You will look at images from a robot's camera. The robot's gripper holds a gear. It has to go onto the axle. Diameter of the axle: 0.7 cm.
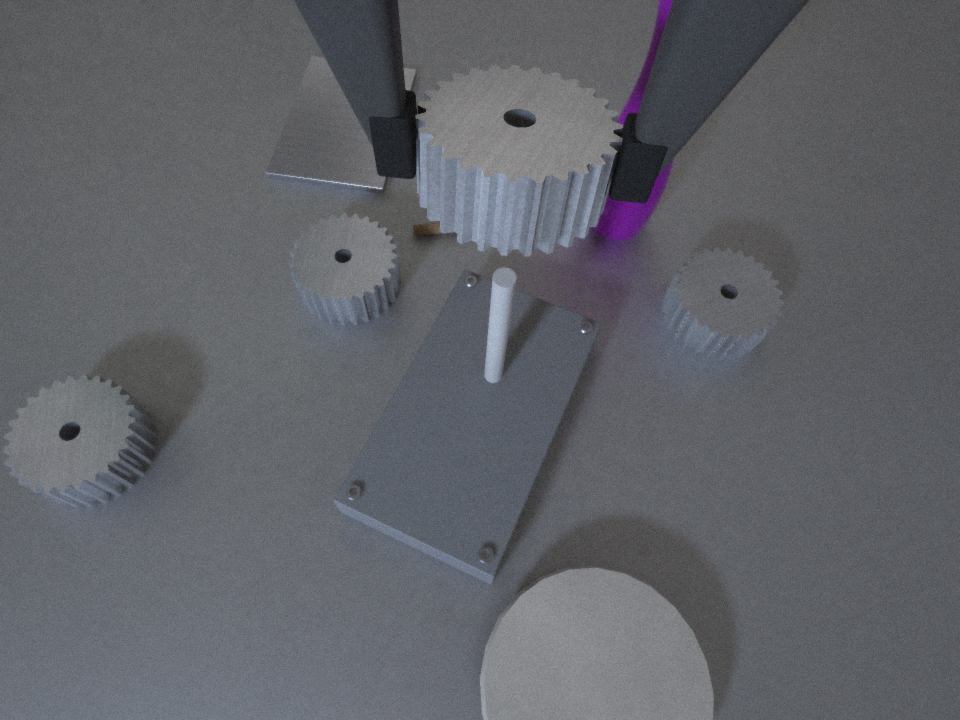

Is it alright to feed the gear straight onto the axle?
No. Swing the gear's tail end 11° toward the camera, pivoting on its bottom. Shift the gear 1 mm right and 1 mm toward the camera. Then slide it straight on.
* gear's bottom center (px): (510, 191)
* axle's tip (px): (504, 277)
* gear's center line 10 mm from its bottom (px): (515, 156)
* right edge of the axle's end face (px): (516, 278)
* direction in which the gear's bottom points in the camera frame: [-0.06, 0.61, 0.79]
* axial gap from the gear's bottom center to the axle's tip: 36 mm
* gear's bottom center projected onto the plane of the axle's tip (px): (501, 275)
